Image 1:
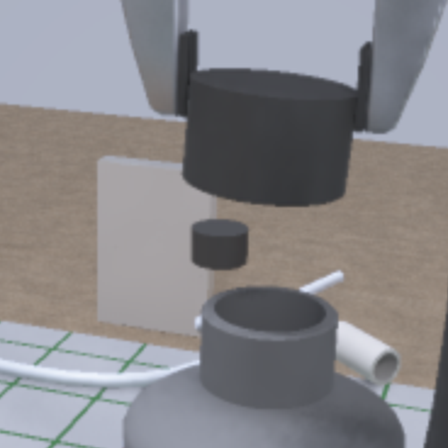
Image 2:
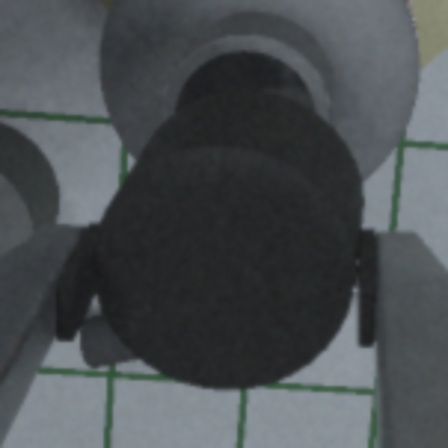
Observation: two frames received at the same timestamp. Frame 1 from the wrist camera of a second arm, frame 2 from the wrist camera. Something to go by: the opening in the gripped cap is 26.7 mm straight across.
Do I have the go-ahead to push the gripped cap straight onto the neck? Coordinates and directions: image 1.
Not yet. Tilt the gripped cap's back end 3° to the left, pivoting on its leading end. Move the gripped cap 2.4 mm to the right and 2.8 mm nearer to the camera. Then guide it straight on.
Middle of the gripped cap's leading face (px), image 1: (263, 183)
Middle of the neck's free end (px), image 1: (270, 309)
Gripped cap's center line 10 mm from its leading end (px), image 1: (269, 130)
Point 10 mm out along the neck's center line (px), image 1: (272, 259)
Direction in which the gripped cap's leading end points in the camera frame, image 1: [-0.10, 0.95, 0.30]
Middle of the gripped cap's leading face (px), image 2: (248, 199)
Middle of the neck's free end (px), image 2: (245, 118)
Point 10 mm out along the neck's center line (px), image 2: (238, 142)
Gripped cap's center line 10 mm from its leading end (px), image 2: (235, 235)
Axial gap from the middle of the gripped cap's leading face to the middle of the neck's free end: 23.9 mm
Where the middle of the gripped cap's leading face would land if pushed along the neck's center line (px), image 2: (264, 133)
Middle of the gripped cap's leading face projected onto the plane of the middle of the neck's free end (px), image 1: (257, 303)
